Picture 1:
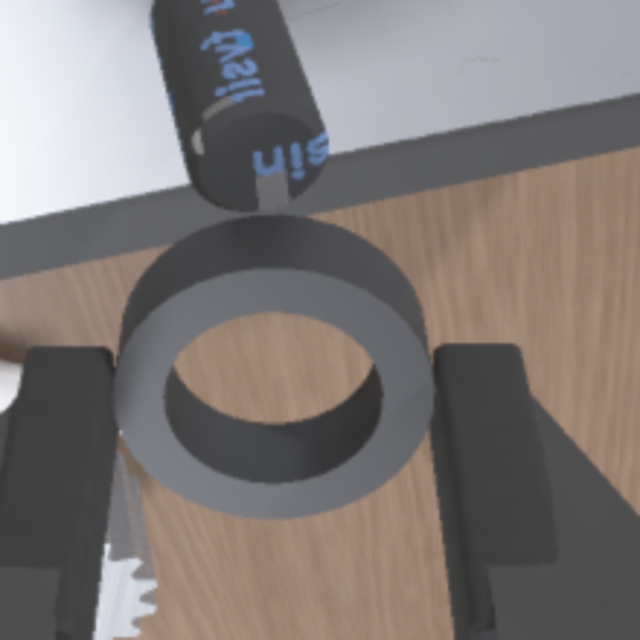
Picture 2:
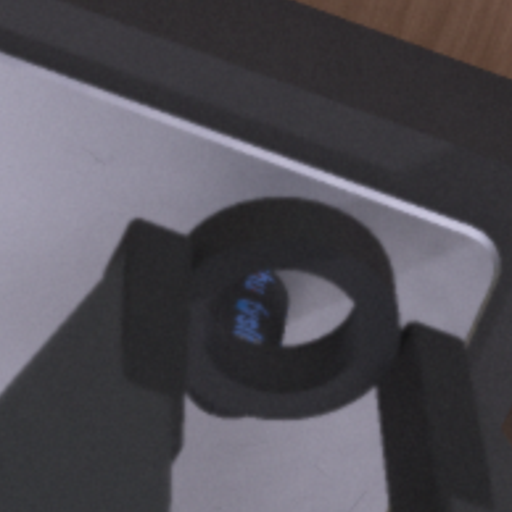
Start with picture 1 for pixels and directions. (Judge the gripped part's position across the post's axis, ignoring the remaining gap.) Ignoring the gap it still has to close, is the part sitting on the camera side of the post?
No
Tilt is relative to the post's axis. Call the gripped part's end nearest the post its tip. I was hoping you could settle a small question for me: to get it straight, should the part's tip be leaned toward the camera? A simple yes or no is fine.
Yes
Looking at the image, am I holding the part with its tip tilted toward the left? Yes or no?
No
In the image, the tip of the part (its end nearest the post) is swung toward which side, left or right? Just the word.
right
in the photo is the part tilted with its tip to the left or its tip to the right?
right
